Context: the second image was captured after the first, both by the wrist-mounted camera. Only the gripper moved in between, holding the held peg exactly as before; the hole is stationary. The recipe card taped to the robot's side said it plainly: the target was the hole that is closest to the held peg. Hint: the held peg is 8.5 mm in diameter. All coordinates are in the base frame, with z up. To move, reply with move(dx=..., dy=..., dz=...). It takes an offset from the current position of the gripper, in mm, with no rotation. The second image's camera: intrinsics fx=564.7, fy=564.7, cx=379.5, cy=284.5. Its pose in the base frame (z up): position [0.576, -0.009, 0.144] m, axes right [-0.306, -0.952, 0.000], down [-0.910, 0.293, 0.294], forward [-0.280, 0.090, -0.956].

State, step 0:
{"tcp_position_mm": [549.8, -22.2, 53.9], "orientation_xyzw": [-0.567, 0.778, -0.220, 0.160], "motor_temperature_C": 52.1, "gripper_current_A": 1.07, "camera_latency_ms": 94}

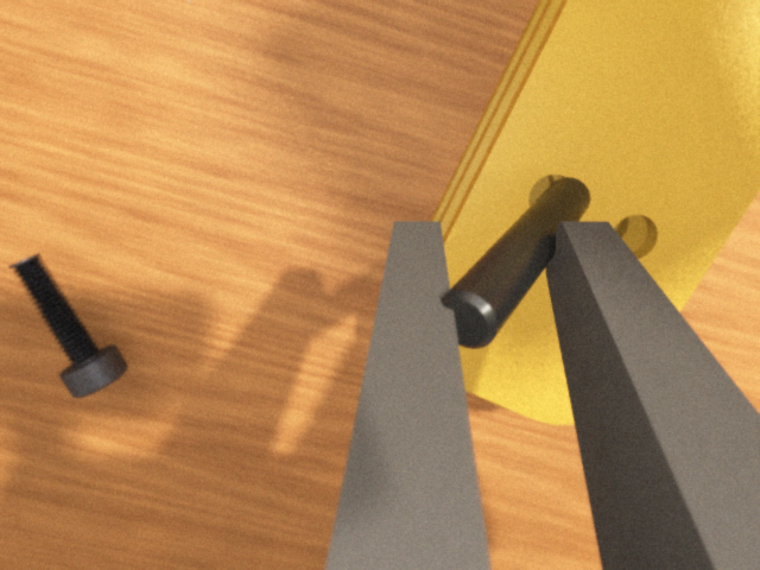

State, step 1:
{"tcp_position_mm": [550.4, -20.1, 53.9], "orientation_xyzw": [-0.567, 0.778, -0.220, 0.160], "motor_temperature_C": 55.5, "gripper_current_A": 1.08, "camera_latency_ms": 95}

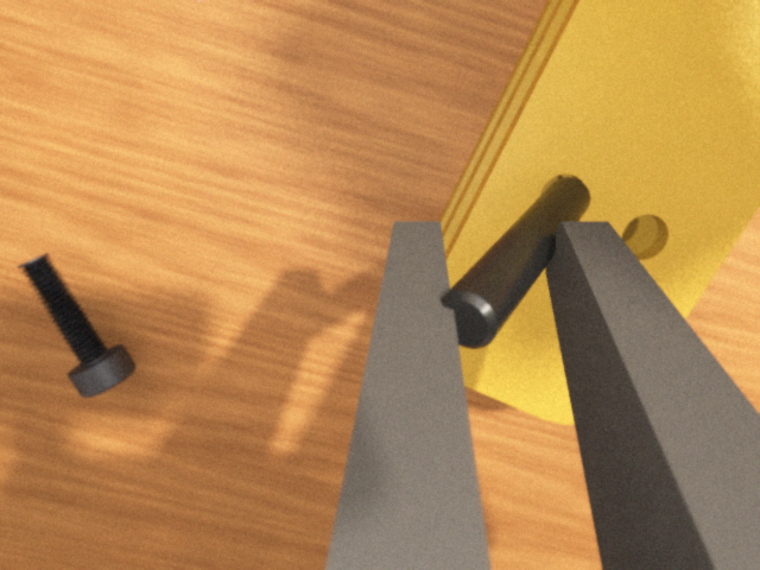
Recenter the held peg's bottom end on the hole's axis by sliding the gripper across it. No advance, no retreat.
move(dx=-0.3, dy=0.6, dz=0.0)
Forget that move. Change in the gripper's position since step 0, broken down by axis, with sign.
[0.6, 2.1, 0.0]
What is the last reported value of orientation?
[-0.567, 0.778, -0.220, 0.160]
